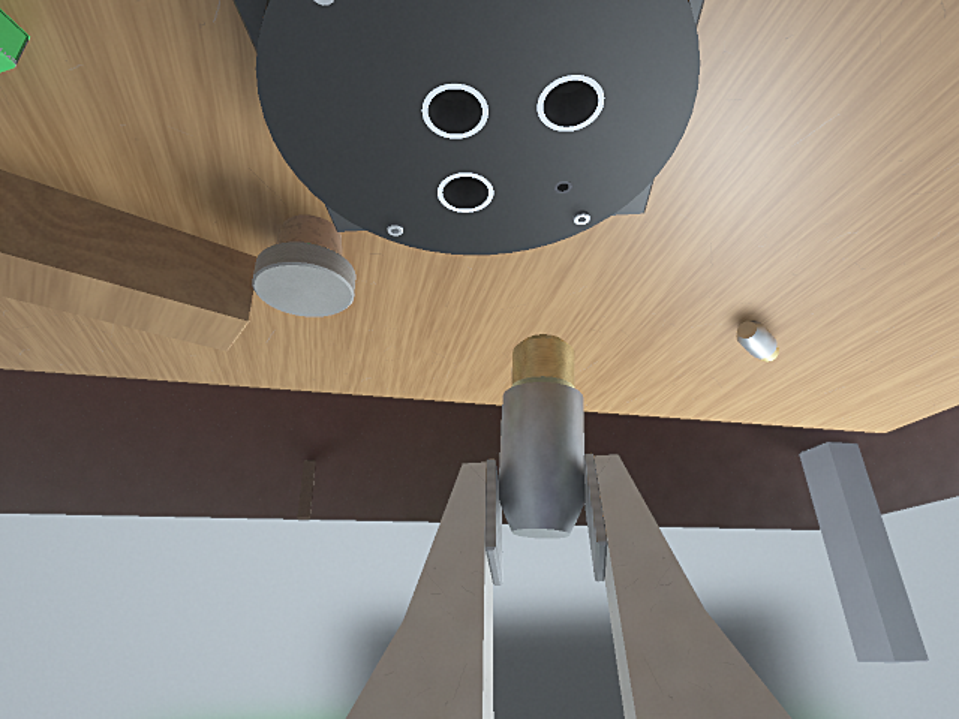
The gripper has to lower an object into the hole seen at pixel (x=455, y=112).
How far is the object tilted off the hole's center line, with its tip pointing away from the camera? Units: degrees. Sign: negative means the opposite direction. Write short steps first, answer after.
If it were straight, the object would be seen about 62° from end-on
It's seen about 62° from end-on
Its tail end leans 62 - 62 = 0°
Answer: 0
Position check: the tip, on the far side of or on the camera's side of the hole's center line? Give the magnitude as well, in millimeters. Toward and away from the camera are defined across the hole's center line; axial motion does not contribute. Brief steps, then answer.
Tip at (543, 344), hole at (455, 112)
Gap along the axis ≈ 69.2 mm
Pushed straight in, it lands at (526, 137)
Its miss has a component of 29.3 px away from the camera
Scale that way ≈ 2.83 px/mm
Offset = 29.3 / 2.83 = 10.4 mm
Answer: 10.4 mm to the far side
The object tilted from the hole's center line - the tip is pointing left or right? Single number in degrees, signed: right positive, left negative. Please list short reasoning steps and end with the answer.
Tip at (543, 344)
30 mm back along its center line: (541, 466)
If it were straight, that would be at (553, 465)
The difference has a component of 11.8 px left
At about 4.59 px/mm, that's 11.8 / 4.59 = 2.6 mm
Its tail end leans asin(2.6 / 30) = 5° that way, so its tip points right
Answer: 5
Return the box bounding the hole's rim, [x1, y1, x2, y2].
[427, 88, 482, 134]
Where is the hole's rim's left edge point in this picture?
(428, 114)
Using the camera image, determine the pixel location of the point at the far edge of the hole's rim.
(457, 134)
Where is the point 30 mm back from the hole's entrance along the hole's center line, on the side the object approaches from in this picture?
(455, 194)
